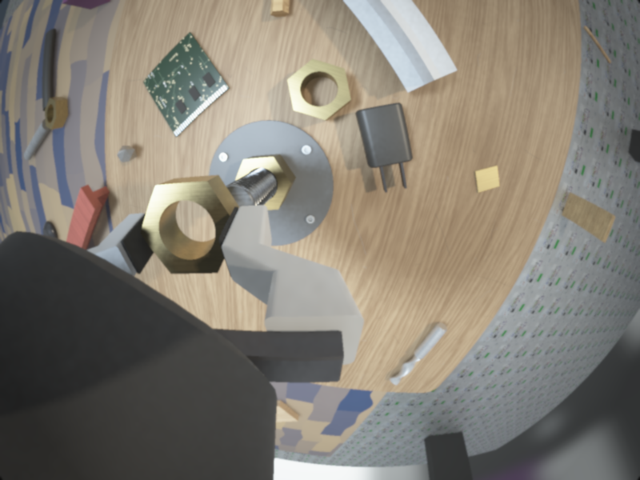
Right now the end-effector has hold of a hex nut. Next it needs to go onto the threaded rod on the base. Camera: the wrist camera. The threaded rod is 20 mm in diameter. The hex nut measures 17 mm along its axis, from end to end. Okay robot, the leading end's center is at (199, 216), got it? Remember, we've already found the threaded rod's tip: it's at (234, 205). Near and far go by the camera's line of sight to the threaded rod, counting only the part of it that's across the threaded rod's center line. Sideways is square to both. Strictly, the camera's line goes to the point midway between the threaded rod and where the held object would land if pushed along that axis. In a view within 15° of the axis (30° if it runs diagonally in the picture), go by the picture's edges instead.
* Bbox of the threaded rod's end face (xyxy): [216, 186, 252, 224]
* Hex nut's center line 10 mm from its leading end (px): (192, 224)
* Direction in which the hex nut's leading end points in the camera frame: [-0.17, -0.36, 0.92]
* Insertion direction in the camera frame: [0.08, -0.44, 0.90]
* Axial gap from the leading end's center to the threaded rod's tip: 18.1 mm
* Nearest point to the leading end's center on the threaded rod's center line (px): (216, 220)
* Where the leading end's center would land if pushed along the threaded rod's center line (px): (219, 202)
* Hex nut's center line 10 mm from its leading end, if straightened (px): (186, 226)
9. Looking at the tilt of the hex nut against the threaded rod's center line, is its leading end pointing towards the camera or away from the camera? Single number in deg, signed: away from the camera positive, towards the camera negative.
15
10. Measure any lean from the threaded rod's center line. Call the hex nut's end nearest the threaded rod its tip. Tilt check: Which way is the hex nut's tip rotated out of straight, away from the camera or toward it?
The tip is rotated 15° away from the camera.
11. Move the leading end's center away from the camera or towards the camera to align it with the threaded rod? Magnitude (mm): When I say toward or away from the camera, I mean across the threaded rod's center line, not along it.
5.5 mm towards
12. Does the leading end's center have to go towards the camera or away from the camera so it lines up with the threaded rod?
Towards
